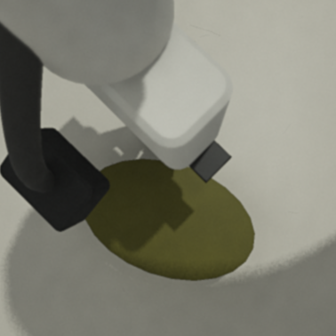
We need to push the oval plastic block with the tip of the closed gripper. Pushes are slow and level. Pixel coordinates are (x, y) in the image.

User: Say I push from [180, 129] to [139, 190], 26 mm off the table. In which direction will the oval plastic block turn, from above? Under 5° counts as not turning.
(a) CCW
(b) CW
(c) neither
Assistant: a
